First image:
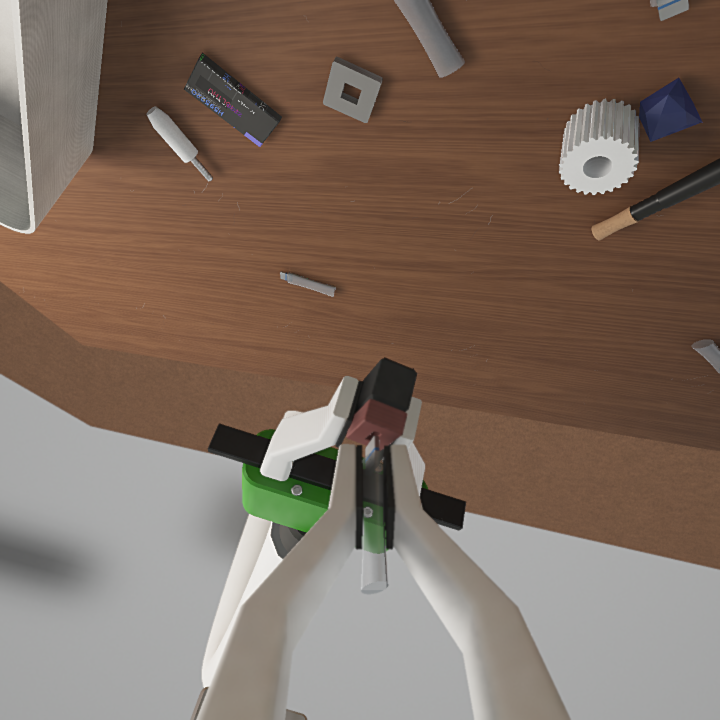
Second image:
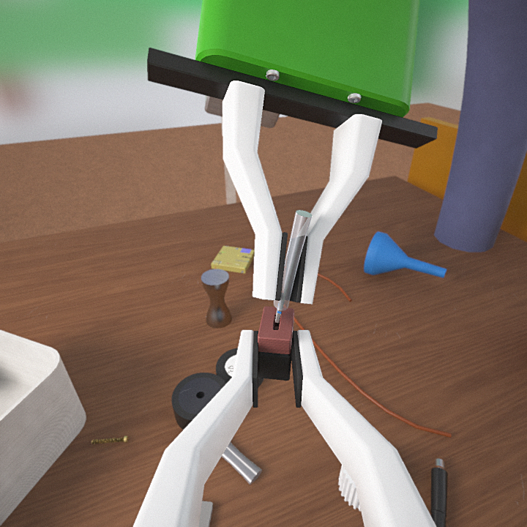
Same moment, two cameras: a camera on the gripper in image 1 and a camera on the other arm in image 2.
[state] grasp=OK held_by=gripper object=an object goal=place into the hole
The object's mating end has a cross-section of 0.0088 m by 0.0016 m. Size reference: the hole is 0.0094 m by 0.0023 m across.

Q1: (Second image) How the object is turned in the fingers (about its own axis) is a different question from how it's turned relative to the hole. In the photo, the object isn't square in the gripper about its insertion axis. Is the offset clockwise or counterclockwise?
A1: Clockwise

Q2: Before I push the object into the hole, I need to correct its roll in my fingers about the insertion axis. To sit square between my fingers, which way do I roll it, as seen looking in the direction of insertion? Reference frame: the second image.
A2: Counterclockwise

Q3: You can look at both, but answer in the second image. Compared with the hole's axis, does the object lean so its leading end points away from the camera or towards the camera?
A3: Towards

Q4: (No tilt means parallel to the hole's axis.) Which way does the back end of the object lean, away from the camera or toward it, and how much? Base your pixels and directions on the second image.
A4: Away from the camera, 13 degrees.

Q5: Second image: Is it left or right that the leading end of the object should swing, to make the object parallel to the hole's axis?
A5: Right

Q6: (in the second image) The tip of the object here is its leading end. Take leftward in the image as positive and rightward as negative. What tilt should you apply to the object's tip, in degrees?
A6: -12°
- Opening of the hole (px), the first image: (372, 436)
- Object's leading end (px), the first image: (372, 442)
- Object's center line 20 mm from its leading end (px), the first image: (373, 502)
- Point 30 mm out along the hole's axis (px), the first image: (347, 530)
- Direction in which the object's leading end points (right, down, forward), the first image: [0.00, -0.78, 0.63]
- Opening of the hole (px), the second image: (276, 321)
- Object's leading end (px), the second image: (277, 318)
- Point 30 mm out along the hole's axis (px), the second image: (277, 257)
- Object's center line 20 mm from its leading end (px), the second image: (289, 272)
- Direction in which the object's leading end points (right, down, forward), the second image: [-0.21, 0.93, 0.31]
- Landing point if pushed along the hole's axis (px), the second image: (277, 321)
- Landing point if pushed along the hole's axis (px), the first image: (373, 436)
